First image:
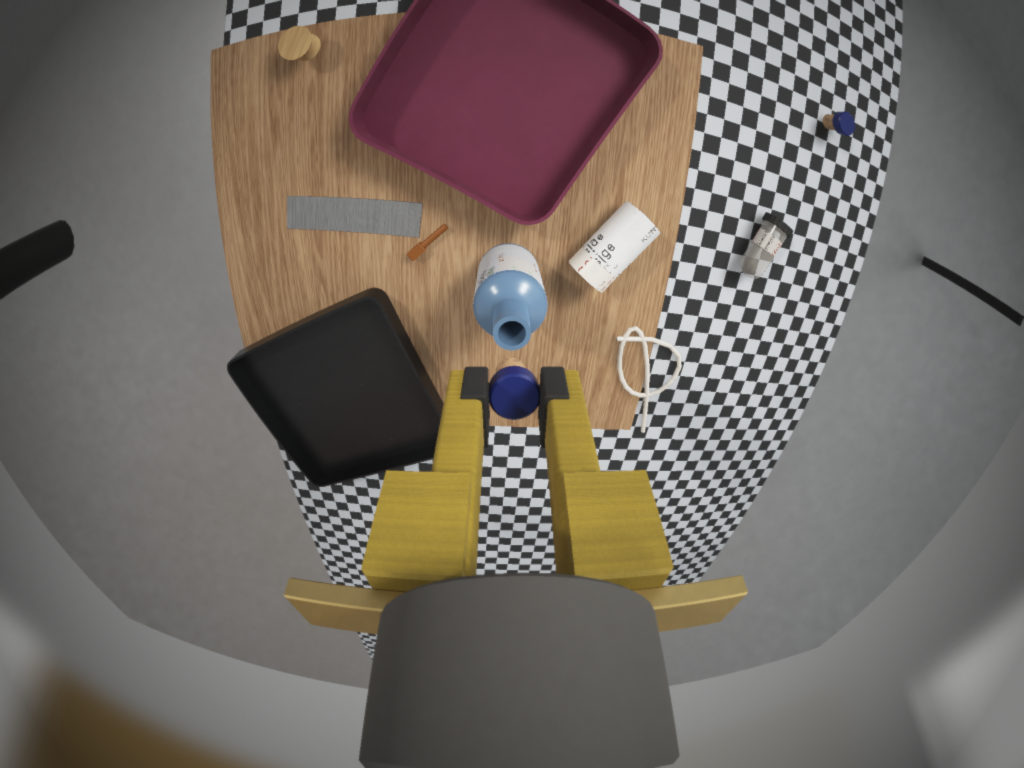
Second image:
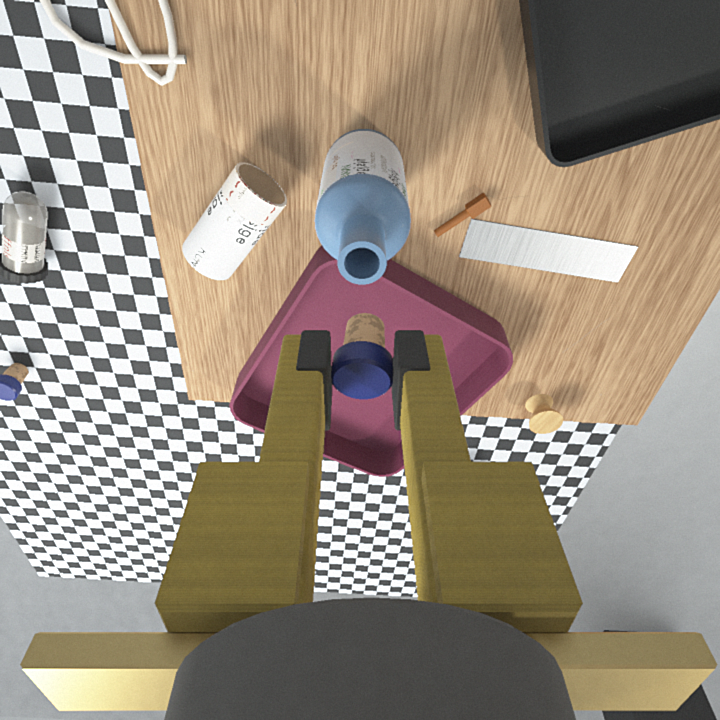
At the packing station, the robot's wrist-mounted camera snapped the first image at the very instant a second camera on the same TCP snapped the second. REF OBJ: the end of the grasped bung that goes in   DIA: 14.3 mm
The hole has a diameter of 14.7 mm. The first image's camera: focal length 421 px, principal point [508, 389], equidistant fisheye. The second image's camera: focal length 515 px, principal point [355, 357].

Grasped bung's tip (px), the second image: [365, 327]
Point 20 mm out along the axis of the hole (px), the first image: [513, 351]
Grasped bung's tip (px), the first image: [510, 372]
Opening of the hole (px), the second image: [361, 263]
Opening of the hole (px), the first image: [511, 333]
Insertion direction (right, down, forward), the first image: [-0.02, -0.55, 0.83]
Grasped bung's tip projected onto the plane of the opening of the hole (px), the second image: [365, 267]
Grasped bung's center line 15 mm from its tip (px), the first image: [513, 387]
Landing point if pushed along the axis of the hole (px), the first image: [508, 330]
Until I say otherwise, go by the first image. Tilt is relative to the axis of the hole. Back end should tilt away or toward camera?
away
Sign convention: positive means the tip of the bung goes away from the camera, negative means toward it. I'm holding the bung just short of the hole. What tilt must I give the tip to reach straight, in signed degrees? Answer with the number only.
-7
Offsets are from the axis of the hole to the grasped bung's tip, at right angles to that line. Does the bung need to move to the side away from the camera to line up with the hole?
Yes
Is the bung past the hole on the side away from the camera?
No
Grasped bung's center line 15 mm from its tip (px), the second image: [363, 358]
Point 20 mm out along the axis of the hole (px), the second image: [361, 289]
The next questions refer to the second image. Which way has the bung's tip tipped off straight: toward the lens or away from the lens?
Toward the lens, by 7°.
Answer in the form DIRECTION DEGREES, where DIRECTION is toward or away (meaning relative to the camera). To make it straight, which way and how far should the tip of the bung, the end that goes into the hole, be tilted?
away 7
